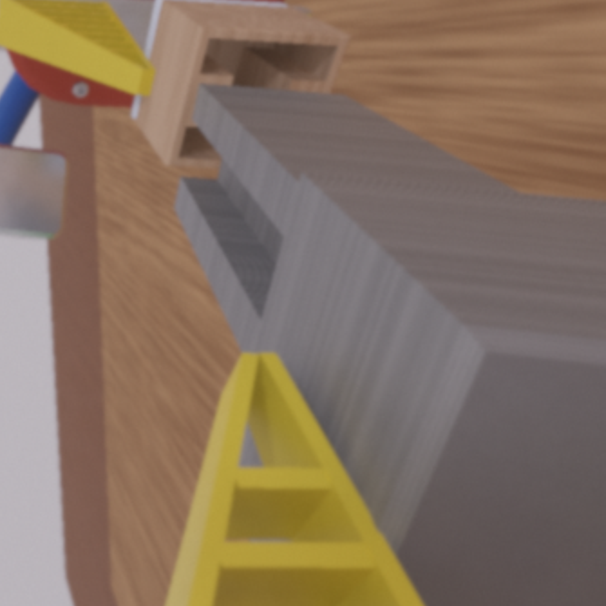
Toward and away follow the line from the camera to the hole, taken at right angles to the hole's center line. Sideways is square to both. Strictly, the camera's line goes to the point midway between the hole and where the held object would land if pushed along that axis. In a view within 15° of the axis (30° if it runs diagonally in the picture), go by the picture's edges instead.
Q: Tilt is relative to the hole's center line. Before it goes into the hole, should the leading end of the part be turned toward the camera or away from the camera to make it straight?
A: toward
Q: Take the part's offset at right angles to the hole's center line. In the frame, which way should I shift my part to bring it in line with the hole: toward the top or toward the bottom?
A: top
